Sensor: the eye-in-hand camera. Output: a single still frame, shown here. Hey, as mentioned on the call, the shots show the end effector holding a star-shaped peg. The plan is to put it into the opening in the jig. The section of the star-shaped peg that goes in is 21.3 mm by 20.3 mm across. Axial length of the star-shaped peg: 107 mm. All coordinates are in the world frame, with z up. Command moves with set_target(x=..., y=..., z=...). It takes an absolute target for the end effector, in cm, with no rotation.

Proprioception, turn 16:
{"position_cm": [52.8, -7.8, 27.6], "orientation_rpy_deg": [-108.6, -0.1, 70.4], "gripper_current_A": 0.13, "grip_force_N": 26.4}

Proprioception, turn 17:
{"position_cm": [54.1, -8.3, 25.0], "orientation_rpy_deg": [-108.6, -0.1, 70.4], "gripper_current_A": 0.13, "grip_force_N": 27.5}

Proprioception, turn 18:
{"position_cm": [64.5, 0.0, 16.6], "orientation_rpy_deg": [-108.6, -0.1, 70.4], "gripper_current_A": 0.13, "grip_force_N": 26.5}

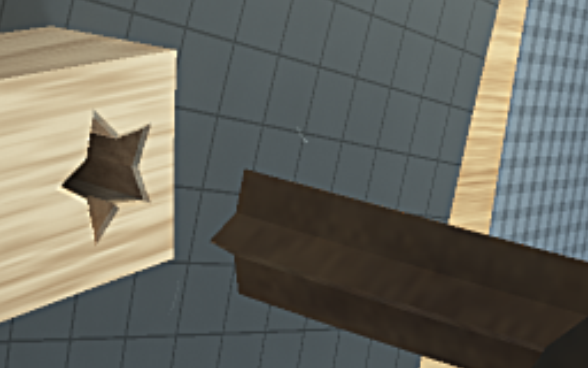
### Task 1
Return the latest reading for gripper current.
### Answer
0.13 A
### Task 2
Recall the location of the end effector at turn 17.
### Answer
[54.1, -8.3, 25.0]
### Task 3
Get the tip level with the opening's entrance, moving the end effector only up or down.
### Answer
set_target(x=64.5, y=0.0, z=12.5)
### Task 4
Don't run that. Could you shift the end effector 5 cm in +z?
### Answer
set_target(x=64.5, y=0.0, z=21.6)
